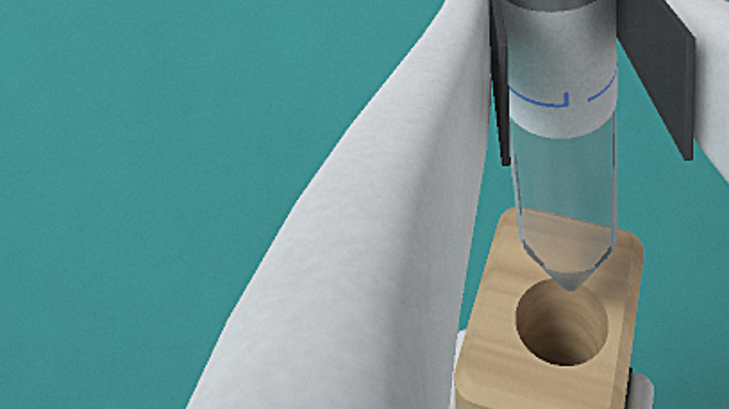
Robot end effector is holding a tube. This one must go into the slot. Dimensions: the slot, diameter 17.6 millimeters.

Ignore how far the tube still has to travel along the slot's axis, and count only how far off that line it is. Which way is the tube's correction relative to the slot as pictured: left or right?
Left
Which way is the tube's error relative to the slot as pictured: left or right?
Right
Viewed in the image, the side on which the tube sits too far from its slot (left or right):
Right
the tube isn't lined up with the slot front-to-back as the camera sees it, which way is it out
back, away from the camera
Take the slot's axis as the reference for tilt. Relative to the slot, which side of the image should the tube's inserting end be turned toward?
Left
